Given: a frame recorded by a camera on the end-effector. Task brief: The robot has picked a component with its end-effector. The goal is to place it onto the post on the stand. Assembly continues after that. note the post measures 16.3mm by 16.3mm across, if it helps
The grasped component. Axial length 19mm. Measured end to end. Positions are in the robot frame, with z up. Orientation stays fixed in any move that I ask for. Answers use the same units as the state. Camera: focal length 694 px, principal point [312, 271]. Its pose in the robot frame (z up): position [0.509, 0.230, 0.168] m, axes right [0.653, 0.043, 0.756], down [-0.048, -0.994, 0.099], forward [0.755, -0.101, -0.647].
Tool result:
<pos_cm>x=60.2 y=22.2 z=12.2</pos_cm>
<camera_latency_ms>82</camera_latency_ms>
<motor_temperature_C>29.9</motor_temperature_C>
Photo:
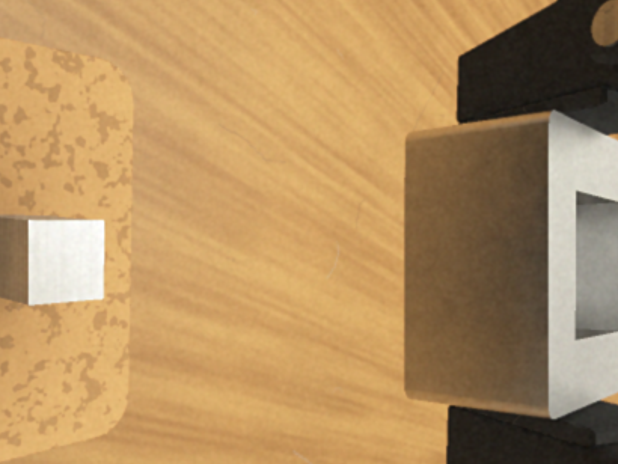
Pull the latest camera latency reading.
82 ms
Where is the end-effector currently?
x=60.2 y=22.2 z=12.2
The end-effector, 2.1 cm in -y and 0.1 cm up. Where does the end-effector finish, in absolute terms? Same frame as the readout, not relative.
x=60.2 y=20.1 z=12.3
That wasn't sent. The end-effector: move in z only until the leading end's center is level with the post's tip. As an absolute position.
x=60.2 y=22.2 z=4.4
